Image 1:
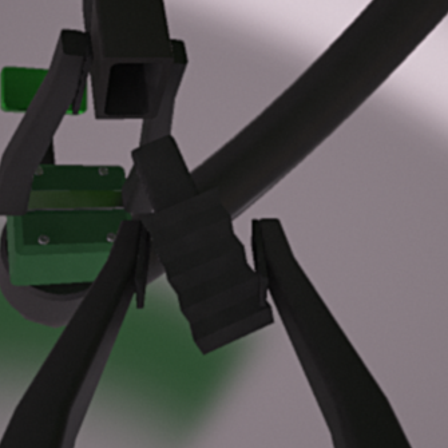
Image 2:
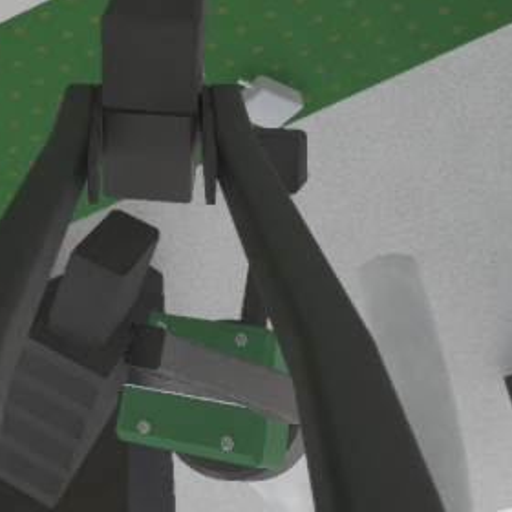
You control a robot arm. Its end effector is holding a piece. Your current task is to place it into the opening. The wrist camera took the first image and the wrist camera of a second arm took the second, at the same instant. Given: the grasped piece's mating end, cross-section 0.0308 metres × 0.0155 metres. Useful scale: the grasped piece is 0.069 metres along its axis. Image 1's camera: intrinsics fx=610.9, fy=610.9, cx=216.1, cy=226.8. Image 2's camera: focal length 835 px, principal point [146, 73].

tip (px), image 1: [152, 152]
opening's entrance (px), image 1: [131, 90]
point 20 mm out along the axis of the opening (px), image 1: [139, 145]
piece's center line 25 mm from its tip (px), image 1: [181, 217]
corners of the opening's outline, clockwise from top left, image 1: [110, 62], [164, 62], [149, 114], [103, 115]
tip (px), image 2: [119, 240]
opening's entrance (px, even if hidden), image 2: [155, 160]
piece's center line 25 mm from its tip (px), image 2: [90, 316]
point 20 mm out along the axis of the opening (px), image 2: [154, 221]
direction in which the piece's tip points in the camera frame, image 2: [0.32, -0.89, -0.33]
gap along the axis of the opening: 15.1 mm
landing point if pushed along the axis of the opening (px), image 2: [118, 191]
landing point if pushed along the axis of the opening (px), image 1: [147, 114]
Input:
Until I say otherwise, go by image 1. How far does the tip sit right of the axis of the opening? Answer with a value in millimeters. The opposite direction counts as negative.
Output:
4.1
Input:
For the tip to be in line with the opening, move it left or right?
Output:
left
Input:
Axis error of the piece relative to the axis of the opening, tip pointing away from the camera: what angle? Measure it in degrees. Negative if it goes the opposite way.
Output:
-11
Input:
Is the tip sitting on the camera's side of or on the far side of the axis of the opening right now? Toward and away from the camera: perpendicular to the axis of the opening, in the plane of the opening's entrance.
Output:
far side
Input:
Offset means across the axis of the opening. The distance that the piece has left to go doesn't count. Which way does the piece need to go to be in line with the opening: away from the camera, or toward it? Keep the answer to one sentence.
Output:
It needs to go toward the camera.
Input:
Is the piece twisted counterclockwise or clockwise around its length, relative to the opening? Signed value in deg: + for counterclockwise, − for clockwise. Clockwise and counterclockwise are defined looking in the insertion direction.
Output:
14
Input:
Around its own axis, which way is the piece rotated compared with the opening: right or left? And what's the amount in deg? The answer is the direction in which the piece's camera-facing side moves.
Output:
14 degrees left
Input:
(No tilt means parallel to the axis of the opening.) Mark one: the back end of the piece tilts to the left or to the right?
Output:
right
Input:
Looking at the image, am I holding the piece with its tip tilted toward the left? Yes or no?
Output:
Yes
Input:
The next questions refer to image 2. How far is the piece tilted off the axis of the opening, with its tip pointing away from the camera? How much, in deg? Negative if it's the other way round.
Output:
5
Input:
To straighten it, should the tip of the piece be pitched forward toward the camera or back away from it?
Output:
The tip should be pitched forward toward the camera.
